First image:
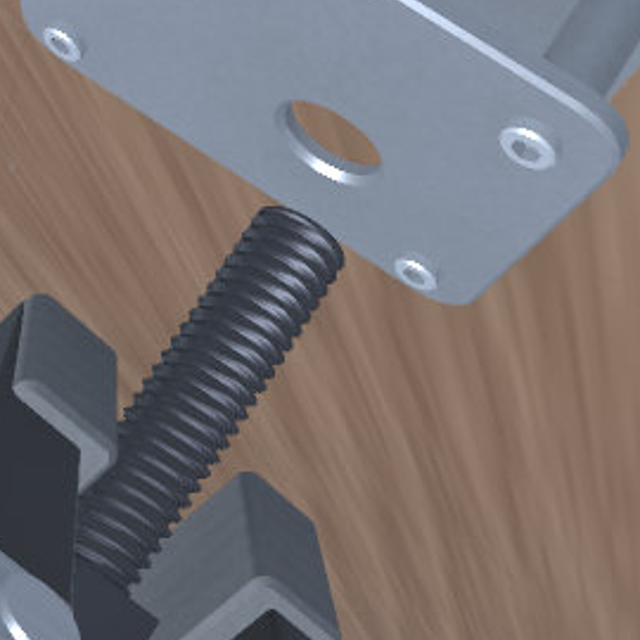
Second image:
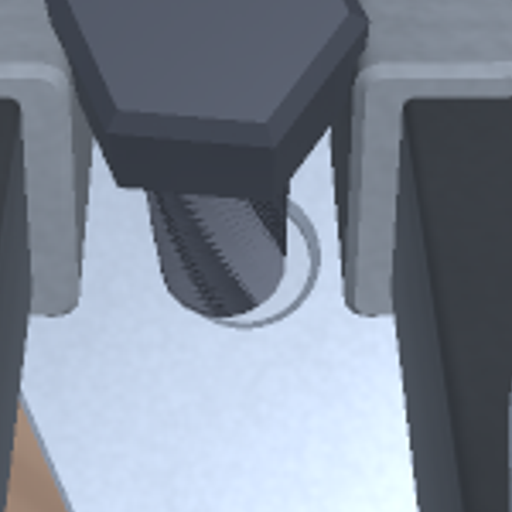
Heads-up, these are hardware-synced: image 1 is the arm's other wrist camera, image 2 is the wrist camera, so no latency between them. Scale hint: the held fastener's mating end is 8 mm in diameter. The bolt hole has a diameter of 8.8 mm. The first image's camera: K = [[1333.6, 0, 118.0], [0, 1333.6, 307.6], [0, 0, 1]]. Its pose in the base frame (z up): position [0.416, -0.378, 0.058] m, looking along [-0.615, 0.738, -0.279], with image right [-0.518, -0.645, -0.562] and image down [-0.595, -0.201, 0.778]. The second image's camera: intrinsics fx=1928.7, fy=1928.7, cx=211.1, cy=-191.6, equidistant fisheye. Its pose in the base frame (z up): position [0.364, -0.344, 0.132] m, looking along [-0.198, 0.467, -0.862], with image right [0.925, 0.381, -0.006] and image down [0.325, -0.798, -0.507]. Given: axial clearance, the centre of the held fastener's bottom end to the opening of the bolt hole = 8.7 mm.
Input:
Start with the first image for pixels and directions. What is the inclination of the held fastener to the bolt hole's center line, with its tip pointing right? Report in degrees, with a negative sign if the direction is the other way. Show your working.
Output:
Tip at [302, 236]
30 mm back along its center line: [83, 569]
If it were straight, that would be at [76, 564]
The difference has a component of 7.8 px right
At about 14.39 px/mm, that's 7.8 / 14.39 = 0.5 mm
Its rear end leans asin(0.5 / 30) = 1° that way, so its tip points left
Final answer: -1

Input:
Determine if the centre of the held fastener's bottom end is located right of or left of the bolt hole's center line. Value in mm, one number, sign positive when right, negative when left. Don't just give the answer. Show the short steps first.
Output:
Tip at [302, 236], bolt hole at [328, 144]
Gap along the axis ≈ 8.7 mm
Pushed straight in, it lands at [360, 150]
Its miss has a component of 30.6 px right
Scale that way ≈ 12.75 px/mm
Offset = 30.6 / 12.75 = 2.4 mm
Final answer: 2.4

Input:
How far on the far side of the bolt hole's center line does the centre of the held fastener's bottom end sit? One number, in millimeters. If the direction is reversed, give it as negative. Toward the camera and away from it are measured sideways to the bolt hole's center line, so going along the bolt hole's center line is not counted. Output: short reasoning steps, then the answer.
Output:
The first image: tip at [302, 236], bolt hole at [328, 144]
The second image: tip at [222, 258], bolt hole at [244, 255]
Let g be the gap along the axis, d the offset away from the first image's camera, and s the offset to the right in the first image
s ≈ 2.4 mm
In the first image it looks 6.8 mm out along the axis: 0.89 g + 0.45 d - 0.01 s = 6.8
In the second image it looks -0.2 mm out along the axis: 0.3 g + 0.87 d - 0.39 s = -0.2
Solving: g = 8.8 mm, d = -2.2 mm
Final answer: -2.2

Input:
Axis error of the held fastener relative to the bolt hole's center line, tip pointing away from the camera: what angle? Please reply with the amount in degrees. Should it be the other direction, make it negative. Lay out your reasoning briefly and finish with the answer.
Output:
Tip at [302, 236]
30 mm back along its center line: [83, 569]
If it were straight, that would be at [76, 564]
The difference has a component of 0.3 px farther from the camera
At about 1.61 px/mm, that's 0.3 / 1.61 = 0.2 mm
Its rear end leans asin(0.2 / 30) = 0° that way
Final answer: 0
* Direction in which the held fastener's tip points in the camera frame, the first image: [0.55, -0.79, 0.28]
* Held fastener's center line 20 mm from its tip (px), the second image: [214, 146]
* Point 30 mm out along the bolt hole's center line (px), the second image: [249, 85]
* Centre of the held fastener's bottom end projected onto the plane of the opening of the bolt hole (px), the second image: [222, 297]
